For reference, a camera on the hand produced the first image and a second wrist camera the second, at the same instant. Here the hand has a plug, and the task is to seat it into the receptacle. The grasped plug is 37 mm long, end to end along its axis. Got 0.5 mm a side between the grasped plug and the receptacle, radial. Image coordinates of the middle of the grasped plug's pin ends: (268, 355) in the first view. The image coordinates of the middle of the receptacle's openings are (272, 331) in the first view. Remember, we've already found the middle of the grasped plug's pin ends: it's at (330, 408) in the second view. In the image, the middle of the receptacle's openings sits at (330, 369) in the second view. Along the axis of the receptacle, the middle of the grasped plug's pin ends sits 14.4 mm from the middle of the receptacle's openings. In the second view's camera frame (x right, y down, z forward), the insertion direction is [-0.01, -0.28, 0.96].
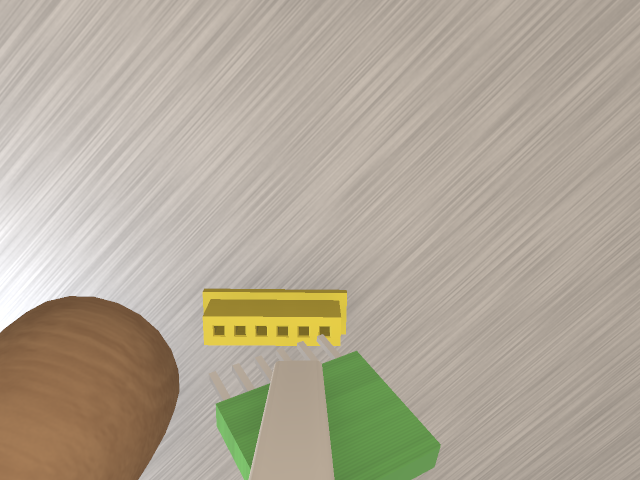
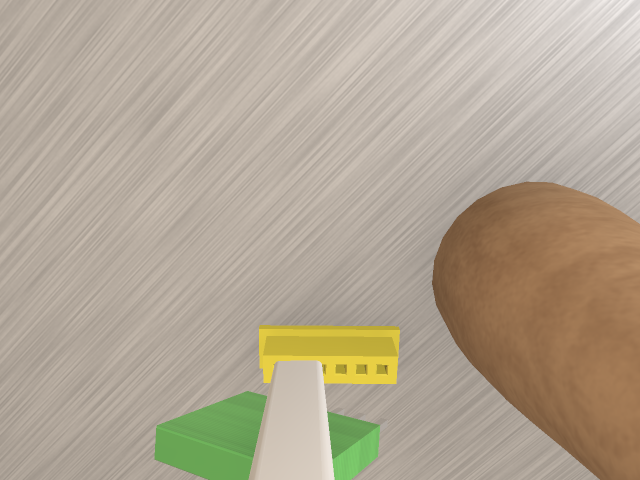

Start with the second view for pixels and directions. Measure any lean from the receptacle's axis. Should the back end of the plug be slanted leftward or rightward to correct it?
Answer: It should be slanted rightward.
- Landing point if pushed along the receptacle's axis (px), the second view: (328, 374)
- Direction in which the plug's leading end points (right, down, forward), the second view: [0.49, 0.02, 0.87]
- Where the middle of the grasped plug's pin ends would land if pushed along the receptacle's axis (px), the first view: (273, 326)
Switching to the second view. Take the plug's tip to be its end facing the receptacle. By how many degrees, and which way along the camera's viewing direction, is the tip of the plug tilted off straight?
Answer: 19° away from the camera
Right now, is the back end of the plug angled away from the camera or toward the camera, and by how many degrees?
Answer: Toward the camera, 19 degrees
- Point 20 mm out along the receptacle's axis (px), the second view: (333, 418)
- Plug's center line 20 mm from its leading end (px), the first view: (316, 422)
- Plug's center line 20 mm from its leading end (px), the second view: (280, 436)
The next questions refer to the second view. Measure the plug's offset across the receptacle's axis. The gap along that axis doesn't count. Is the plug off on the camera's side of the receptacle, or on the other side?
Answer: the other side
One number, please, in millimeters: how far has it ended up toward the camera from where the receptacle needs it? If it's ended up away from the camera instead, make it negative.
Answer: -1.4 mm
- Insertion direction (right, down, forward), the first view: [-0.01, -0.28, 0.96]
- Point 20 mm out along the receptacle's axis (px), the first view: (265, 374)
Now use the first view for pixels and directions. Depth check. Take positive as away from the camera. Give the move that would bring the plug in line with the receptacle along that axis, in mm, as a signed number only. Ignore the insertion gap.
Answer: +1.4
